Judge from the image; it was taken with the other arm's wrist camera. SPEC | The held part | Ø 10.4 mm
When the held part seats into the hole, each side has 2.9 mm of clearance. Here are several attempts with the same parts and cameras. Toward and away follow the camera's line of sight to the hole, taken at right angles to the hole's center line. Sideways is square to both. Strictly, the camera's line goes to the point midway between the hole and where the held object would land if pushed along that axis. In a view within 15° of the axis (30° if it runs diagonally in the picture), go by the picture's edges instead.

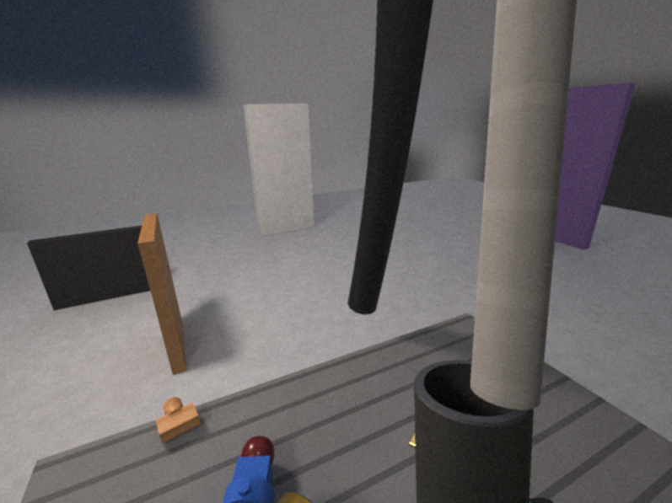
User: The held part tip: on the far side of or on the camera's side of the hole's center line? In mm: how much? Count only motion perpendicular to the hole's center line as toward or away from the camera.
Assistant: camera's side, 2.4 mm
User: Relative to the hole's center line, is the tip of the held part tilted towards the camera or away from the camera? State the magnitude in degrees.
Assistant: towards, 6.2 degrees
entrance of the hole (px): [470, 386]

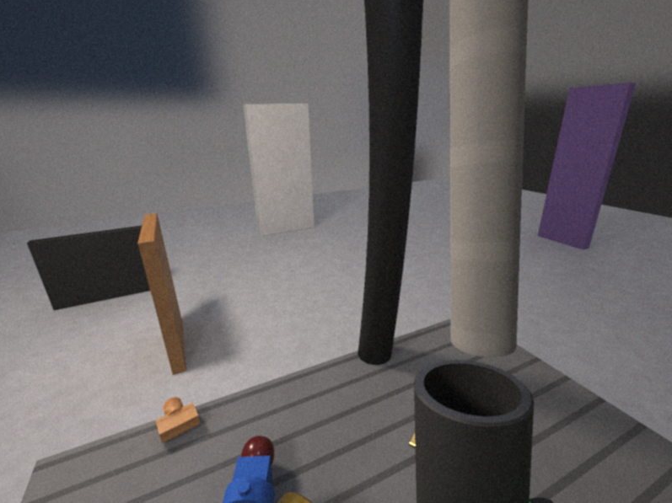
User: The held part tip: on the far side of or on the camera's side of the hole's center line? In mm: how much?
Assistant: 0.0 mm
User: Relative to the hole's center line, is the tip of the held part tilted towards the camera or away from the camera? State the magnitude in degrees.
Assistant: 0.0 degrees
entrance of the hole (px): [470, 386]

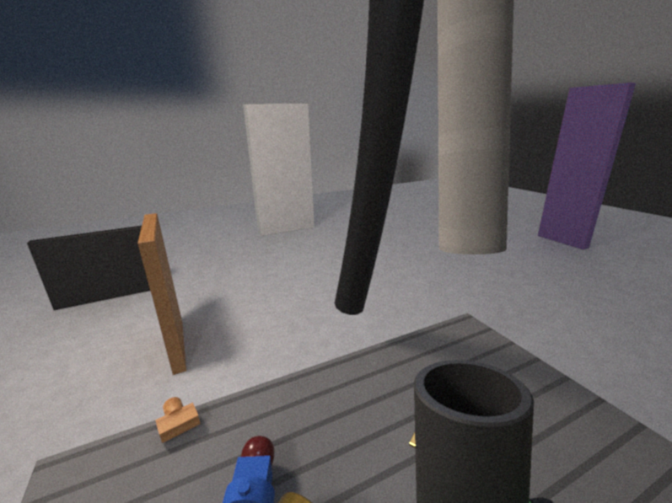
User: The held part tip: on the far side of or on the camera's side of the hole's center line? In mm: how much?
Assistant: 0.0 mm
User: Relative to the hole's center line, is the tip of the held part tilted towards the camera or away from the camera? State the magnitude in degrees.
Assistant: 0.0 degrees
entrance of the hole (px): [470, 386]

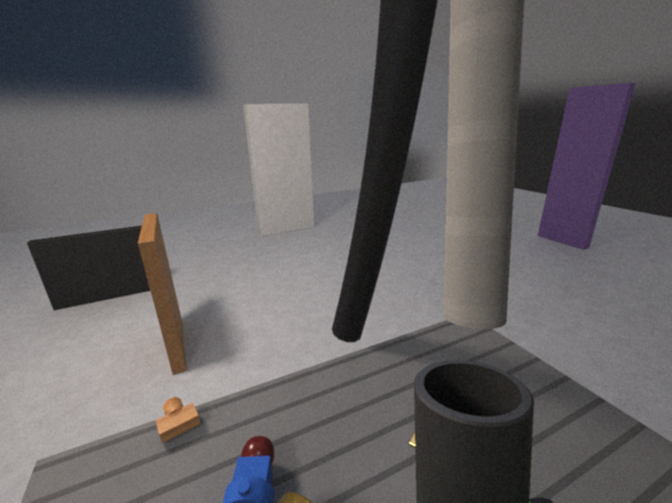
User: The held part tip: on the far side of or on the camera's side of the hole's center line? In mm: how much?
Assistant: far side, 2.4 mm
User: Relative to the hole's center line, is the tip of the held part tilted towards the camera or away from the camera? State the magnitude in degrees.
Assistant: towards, 1.1 degrees
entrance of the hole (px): [470, 386]

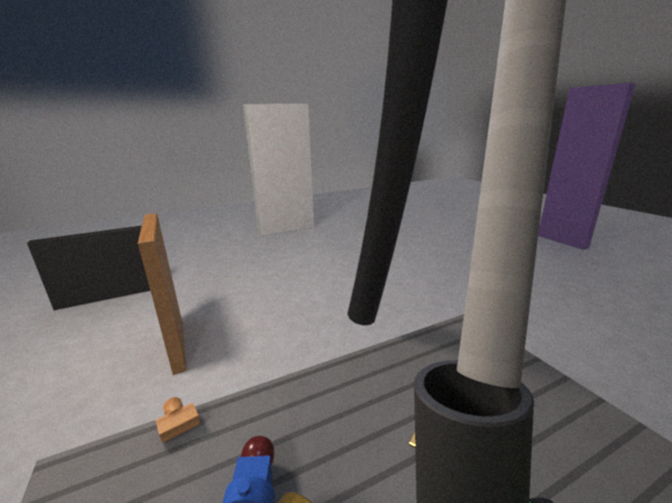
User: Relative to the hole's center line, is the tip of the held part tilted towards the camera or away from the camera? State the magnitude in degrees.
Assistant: towards, 17.6 degrees
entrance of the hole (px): [470, 386]

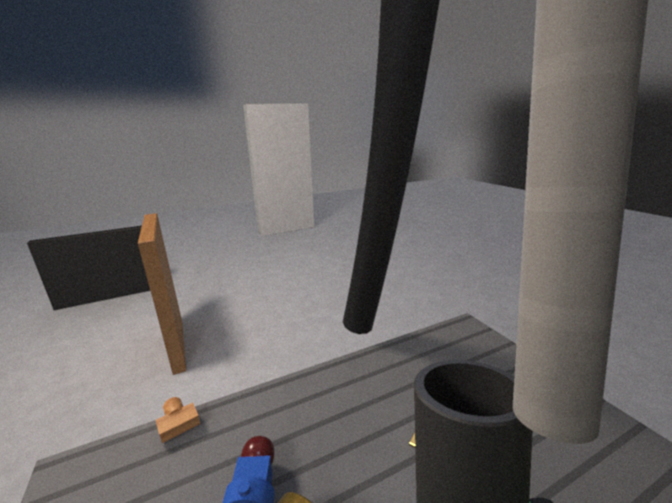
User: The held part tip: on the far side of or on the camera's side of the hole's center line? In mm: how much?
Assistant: camera's side, 6.7 mm
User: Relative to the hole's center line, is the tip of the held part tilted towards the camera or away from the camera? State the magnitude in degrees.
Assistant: away, 0.2 degrees
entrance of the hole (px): [470, 386]

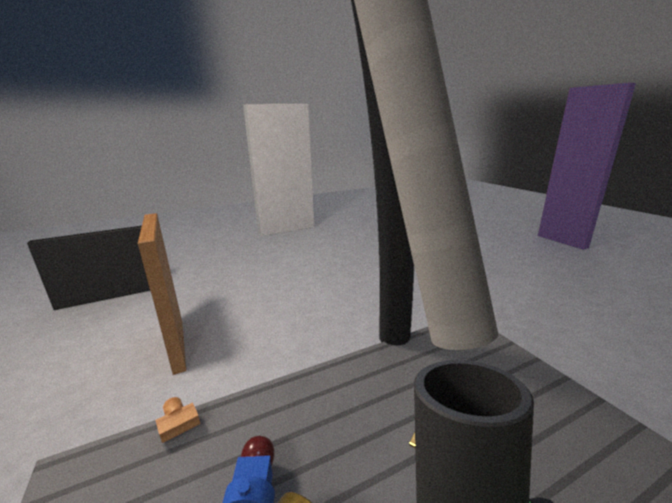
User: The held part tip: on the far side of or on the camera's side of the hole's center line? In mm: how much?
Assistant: camera's side, 4.3 mm
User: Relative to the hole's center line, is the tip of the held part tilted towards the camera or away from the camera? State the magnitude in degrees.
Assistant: towards, 1.6 degrees
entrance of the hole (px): [470, 386]

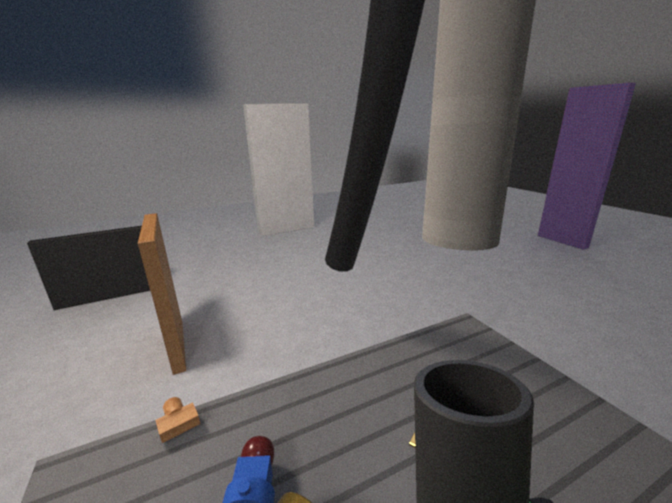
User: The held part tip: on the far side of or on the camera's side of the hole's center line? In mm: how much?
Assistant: camera's side, 8.5 mm
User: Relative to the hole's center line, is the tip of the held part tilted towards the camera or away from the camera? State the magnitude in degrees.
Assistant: away, 6.5 degrees
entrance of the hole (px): [470, 386]
